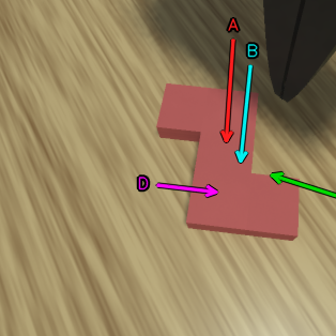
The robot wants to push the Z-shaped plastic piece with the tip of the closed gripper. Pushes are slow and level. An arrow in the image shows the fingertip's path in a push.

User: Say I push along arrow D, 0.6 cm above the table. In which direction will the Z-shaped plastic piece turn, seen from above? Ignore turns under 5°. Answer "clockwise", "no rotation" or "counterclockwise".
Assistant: counterclockwise
